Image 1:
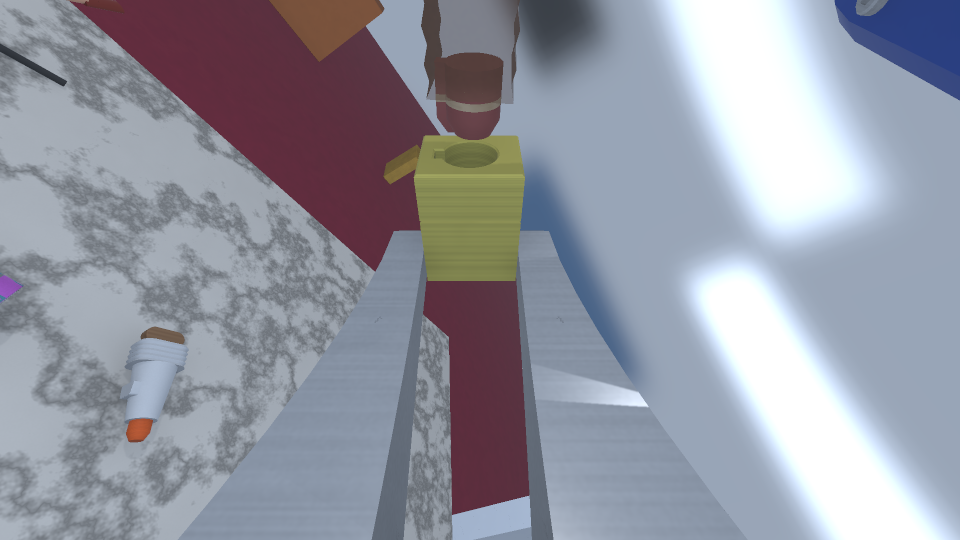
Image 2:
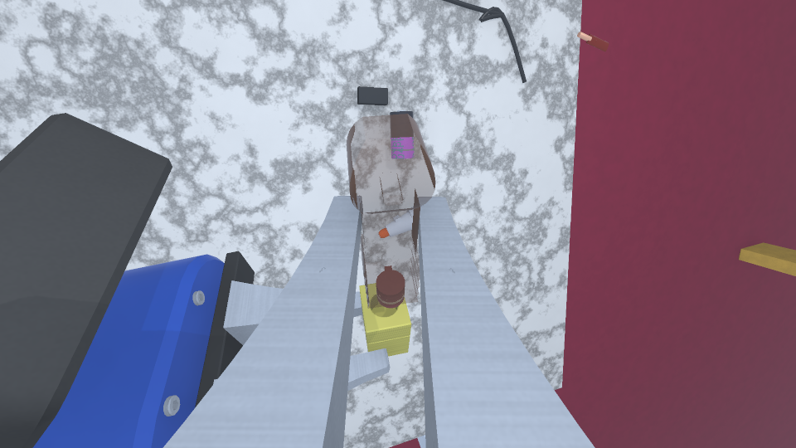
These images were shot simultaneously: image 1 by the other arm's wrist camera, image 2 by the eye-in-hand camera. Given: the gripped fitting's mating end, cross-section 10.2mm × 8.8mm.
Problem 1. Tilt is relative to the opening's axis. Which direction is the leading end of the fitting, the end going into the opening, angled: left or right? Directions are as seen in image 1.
left
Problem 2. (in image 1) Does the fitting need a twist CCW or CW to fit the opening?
It needs a 3° twist CCW.
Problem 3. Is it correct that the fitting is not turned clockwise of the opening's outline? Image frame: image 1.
No
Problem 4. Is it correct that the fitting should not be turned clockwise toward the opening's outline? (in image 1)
Yes
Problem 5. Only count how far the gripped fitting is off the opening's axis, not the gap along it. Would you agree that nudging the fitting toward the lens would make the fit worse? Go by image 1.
No
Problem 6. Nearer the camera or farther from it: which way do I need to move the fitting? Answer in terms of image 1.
Nearer the camera.
